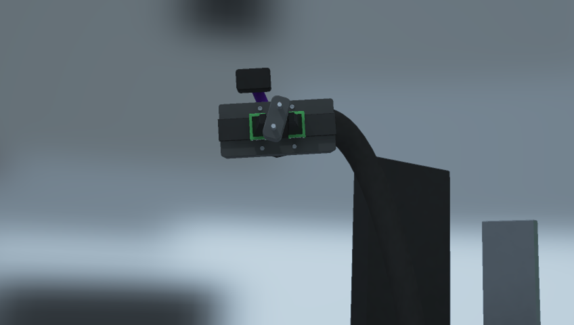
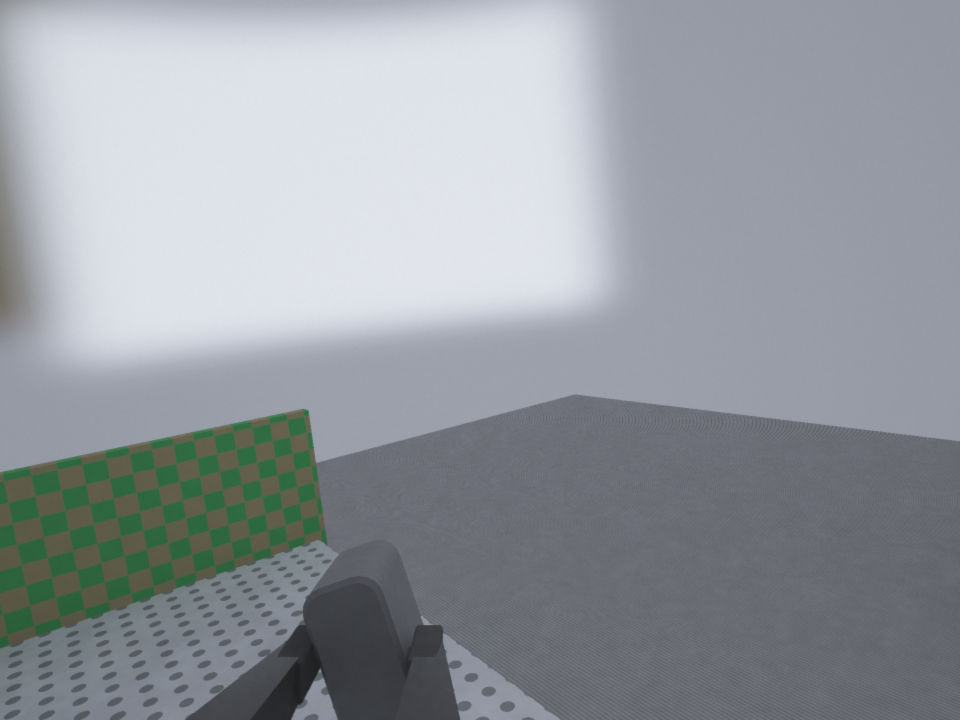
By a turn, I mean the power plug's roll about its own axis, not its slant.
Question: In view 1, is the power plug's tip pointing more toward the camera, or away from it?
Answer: toward

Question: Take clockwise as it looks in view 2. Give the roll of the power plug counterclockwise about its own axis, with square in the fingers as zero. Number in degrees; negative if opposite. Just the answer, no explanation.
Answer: 19
